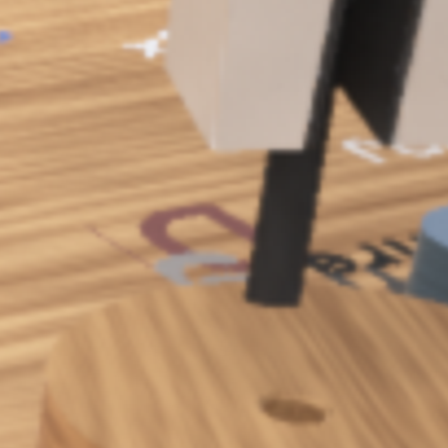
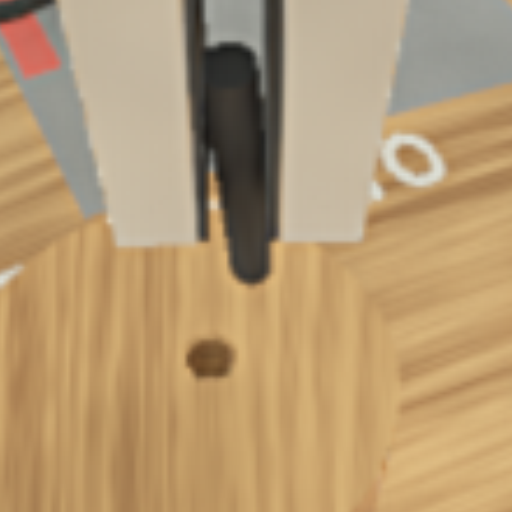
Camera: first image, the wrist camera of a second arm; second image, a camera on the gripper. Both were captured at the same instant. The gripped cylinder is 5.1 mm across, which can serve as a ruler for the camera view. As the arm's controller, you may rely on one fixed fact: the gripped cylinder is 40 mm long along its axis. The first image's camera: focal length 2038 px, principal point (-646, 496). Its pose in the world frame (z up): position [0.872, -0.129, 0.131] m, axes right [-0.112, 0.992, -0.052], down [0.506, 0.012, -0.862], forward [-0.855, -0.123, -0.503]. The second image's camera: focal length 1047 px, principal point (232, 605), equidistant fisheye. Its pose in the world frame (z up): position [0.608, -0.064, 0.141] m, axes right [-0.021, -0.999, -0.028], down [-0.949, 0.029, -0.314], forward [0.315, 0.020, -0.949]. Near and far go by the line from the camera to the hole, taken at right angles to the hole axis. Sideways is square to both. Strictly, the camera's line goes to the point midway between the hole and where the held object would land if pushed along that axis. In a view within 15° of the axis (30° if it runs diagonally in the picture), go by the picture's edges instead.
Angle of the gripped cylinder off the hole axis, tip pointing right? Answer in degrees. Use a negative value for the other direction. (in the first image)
1
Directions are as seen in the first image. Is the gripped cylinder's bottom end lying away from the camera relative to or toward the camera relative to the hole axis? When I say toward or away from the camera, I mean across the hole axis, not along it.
toward
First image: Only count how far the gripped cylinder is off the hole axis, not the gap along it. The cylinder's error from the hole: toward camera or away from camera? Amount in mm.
Toward camera, 5 mm.
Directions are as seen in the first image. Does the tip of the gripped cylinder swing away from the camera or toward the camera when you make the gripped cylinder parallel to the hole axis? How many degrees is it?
11° away
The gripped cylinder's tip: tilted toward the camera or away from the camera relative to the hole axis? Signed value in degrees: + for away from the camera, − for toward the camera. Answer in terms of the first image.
-11
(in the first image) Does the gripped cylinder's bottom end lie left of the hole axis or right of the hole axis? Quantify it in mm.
4 mm left
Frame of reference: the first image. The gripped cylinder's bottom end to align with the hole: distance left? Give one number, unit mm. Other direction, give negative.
-4
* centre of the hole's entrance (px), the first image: (295, 407)
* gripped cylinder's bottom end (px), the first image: (271, 301)
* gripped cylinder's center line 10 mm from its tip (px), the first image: (288, 200)
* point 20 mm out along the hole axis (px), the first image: (332, 225)
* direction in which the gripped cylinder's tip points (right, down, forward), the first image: [-0.01, 0.94, 0.33]
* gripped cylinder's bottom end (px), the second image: (251, 265)
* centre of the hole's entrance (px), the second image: (209, 356)
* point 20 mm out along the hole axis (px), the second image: (200, 261)
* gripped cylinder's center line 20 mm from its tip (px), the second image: (241, 180)
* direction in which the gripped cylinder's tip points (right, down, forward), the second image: [0.06, 0.12, 0.99]
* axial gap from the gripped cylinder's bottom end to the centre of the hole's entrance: 14 mm
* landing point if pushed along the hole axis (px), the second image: (252, 329)
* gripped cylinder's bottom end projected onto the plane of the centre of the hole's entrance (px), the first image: (248, 425)
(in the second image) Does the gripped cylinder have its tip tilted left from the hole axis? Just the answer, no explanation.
no
